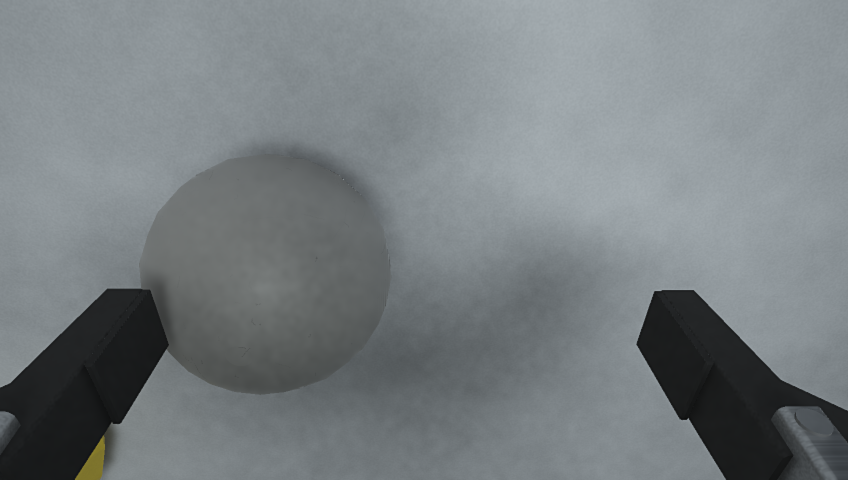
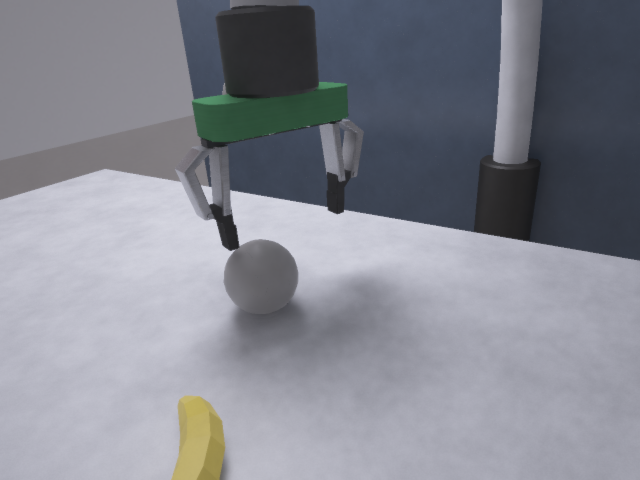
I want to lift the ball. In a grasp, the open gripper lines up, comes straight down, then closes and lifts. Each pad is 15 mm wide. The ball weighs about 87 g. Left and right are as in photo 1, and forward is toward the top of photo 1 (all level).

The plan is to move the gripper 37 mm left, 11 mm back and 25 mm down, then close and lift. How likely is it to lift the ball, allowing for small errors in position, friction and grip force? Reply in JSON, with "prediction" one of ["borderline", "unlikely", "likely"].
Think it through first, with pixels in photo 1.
Open fingertips: [73, 291] and [463, 292]
Their height above the table: 40 mm
Way in: clear.
The fingers overlap it by 25 mm from their tips.
Width at the pads: 62 mm
Once gripped, the pads press on it about 10° from head-on.
Weight: about 87 g
Center of mass: [274, 271], 2 mm horizontally from the middle of where it's gripped
The pads can hold that.
Answer: {"prediction": "likely"}

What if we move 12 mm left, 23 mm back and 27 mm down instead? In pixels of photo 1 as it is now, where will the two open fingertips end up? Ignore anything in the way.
[184, 318] and [545, 318]

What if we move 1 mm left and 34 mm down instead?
[213, 236] and [591, 239]

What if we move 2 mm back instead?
[163, 325] and [641, 325]

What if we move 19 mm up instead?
[113, 387] and [687, 384]

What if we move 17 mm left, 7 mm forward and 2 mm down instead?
[71, 286] and [566, 287]

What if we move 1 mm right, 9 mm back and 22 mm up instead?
[124, 435] and [687, 431]
